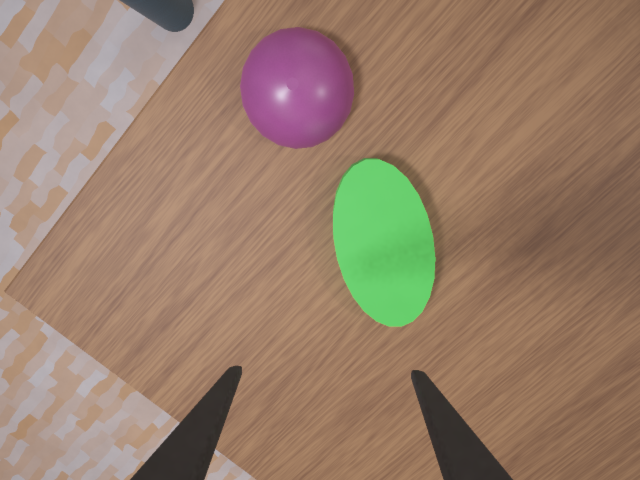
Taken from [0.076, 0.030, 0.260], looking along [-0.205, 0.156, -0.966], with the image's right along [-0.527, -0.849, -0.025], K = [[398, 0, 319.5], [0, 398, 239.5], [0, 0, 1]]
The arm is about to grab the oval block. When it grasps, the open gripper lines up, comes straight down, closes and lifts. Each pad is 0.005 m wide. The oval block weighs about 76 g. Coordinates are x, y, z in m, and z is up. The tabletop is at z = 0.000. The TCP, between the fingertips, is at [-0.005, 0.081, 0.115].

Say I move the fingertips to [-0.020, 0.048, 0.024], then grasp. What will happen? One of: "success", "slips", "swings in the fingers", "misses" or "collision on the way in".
misses
